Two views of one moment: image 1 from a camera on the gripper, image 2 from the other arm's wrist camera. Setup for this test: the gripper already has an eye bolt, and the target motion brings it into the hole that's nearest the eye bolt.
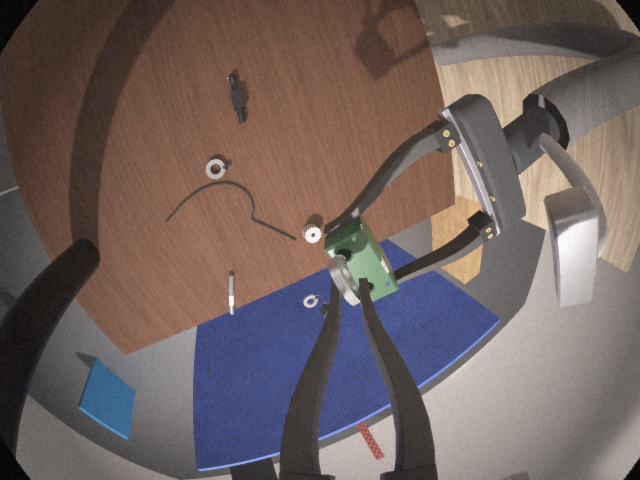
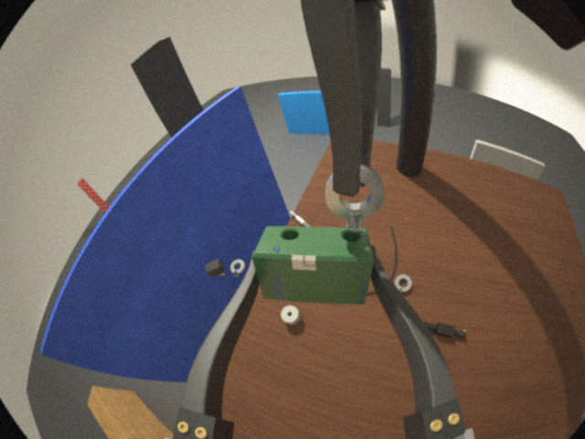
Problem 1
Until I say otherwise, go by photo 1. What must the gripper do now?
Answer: Swing the eye bolt's back end 8° left, pivoting on its tip. Shift the eye bolt 4 mm right. Then push it straight in.
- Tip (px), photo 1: [338, 260]
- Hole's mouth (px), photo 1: [344, 255]
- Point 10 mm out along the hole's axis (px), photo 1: [345, 264]
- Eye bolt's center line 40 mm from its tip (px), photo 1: [350, 298]
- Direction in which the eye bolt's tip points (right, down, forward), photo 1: [-0.14, -0.50, 0.85]
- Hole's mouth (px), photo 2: [351, 235]
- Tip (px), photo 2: [354, 225]
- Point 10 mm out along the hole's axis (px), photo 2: [352, 221]
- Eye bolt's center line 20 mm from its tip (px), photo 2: [355, 198]
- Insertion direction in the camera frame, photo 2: [0.07, 0.84, 0.53]
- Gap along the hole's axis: 5 mm
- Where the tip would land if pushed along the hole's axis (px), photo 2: [353, 231]
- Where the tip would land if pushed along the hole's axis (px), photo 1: [338, 256]
